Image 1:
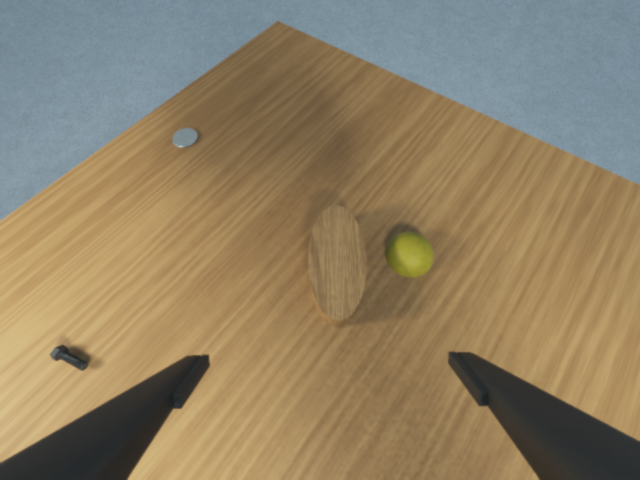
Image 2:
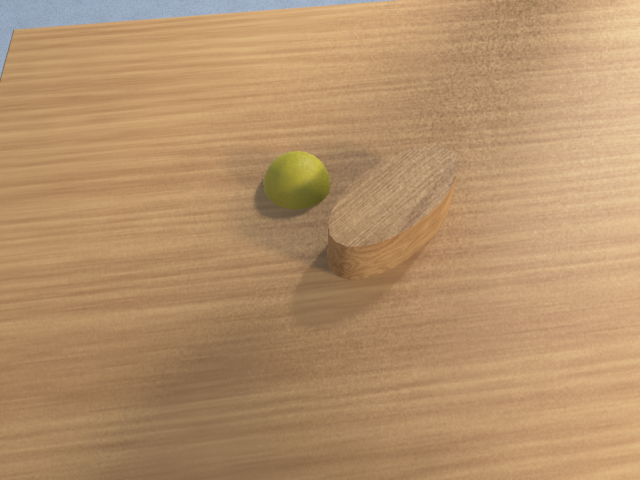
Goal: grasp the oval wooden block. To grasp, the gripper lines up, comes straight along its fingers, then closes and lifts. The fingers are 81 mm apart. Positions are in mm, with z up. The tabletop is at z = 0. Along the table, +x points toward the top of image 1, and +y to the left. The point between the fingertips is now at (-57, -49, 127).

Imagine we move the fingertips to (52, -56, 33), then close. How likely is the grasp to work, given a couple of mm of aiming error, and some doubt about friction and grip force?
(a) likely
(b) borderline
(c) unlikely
c
